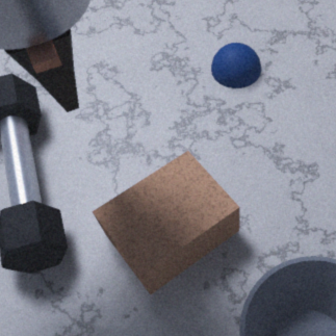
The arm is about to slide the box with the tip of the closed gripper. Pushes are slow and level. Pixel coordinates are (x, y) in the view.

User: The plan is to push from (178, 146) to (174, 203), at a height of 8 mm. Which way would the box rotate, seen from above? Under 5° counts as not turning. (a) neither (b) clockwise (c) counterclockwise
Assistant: b
